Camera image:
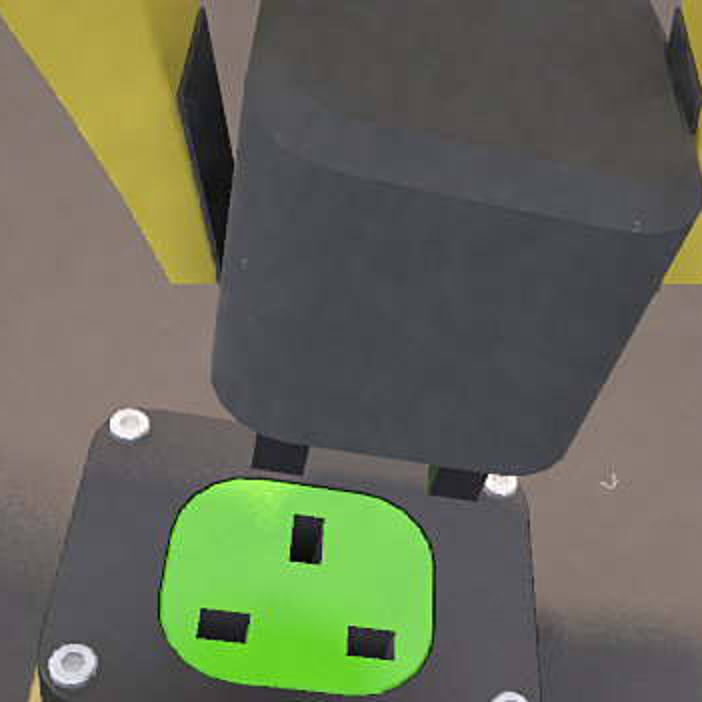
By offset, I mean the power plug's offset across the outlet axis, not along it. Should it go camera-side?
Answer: Yes.

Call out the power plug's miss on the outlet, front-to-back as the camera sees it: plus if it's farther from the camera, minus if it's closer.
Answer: +4.1 mm

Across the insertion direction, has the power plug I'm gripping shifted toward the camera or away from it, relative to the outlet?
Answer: It has shifted away from the camera.

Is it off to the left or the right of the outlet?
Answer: right

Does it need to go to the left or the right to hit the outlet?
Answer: left
